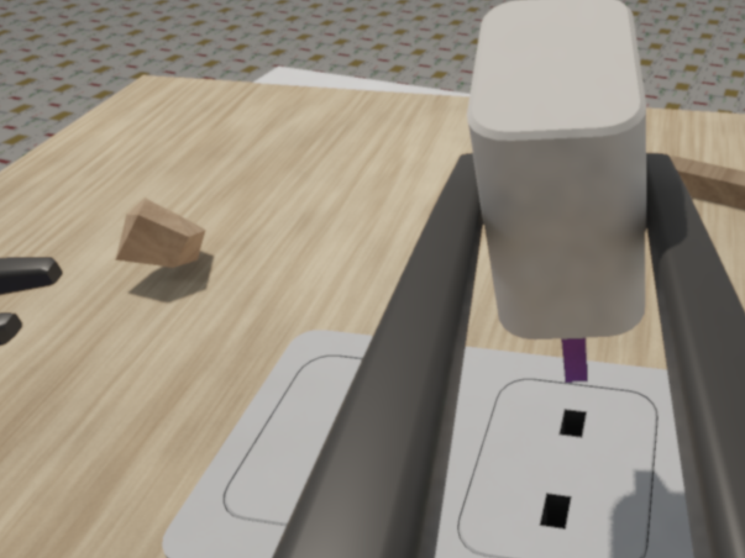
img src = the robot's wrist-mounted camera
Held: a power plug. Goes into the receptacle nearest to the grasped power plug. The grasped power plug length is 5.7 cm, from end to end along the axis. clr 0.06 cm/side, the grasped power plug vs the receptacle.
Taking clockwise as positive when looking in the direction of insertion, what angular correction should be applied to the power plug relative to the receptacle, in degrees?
9°
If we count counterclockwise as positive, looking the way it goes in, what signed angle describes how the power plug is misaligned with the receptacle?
9°
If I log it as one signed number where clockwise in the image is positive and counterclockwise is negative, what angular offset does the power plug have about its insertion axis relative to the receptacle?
-9°
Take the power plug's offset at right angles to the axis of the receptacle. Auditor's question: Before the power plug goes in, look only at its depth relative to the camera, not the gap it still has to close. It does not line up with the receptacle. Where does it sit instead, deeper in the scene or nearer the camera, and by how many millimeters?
Deeper in the scene, 0.8 mm
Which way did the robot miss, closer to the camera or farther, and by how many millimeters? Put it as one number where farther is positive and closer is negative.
+0.8 mm
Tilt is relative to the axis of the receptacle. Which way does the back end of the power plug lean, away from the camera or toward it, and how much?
Toward the camera, 8 degrees.
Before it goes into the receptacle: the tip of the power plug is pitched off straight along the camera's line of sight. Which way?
Away from the lens
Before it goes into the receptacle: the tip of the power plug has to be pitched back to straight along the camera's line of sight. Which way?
Toward the lens
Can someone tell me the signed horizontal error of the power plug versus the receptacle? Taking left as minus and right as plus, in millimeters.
+1.9 mm
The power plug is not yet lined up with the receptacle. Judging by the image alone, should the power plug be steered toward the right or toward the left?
Toward the left
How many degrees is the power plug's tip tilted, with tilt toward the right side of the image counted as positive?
3°
